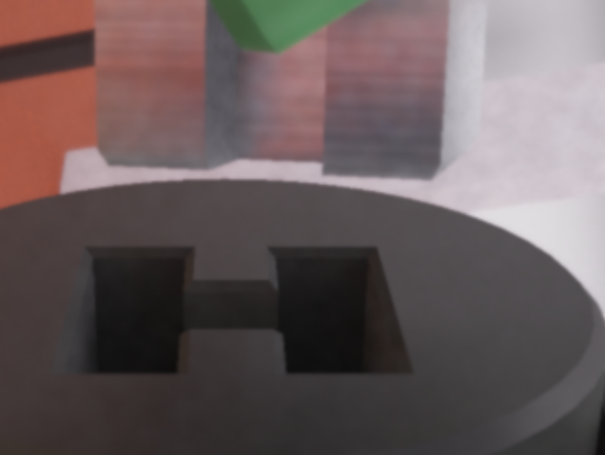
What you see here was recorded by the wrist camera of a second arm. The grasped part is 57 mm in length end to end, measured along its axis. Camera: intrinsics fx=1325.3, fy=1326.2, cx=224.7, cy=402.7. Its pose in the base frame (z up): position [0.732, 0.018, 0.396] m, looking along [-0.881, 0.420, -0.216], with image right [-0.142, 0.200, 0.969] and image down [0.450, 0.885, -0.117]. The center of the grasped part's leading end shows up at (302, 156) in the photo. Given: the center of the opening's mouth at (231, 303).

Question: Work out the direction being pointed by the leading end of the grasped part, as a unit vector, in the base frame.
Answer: [0.18, 0.97, -0.18]
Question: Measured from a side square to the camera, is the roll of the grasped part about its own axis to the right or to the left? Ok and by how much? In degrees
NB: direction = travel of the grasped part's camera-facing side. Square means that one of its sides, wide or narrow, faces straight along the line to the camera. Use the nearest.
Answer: 13° left
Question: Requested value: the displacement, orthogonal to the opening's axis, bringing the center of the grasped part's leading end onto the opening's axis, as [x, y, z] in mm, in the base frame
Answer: [1.2, -1.2, -5.9]
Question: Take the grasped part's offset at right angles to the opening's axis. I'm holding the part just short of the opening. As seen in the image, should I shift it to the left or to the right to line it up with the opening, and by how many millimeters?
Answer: To the left, 6.1 mm
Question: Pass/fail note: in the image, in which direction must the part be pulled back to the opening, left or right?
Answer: Left
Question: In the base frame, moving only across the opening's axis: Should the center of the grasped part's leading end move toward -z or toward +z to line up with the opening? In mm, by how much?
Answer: 5.9 mm -z
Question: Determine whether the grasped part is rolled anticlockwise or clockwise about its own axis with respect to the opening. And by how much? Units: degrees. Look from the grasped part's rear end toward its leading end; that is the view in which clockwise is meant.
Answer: 16° clockwise
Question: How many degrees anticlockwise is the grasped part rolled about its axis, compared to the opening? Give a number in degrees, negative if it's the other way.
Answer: -16
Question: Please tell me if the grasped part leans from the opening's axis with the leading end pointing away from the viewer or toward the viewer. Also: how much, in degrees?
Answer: 11° toward
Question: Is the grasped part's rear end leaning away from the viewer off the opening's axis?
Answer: Yes
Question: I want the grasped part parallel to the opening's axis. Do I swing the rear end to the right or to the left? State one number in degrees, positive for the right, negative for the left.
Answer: 0
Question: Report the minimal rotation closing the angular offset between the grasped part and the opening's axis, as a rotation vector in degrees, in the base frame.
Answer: [-1, 2, 10]
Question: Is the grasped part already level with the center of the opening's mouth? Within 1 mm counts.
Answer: No
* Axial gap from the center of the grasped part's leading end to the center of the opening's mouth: 13.4 mm
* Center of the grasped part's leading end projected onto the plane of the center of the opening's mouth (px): (298, 302)
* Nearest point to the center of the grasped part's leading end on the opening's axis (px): (231, 157)
